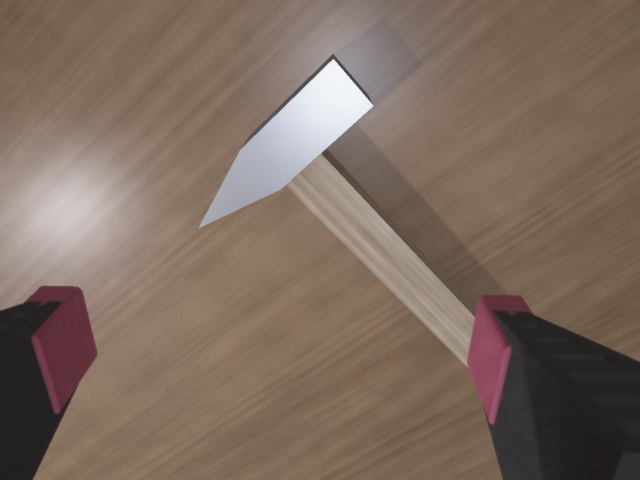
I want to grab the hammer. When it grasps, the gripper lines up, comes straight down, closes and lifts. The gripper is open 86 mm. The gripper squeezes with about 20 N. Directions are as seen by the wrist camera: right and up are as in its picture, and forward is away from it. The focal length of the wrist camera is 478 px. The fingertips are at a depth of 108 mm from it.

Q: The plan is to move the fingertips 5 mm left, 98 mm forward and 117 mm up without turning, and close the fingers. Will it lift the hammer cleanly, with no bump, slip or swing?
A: No.

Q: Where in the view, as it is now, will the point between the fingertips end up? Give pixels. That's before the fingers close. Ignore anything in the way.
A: [286, 13]

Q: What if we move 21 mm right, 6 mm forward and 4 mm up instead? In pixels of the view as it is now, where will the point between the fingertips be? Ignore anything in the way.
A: [369, 306]

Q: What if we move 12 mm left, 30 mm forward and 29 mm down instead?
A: [247, 409]

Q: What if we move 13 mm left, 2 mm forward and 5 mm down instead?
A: [225, 348]

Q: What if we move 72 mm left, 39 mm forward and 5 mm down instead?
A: [57, 320]

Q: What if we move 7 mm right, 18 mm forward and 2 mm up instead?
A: [312, 305]

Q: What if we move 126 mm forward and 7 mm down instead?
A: [301, 293]
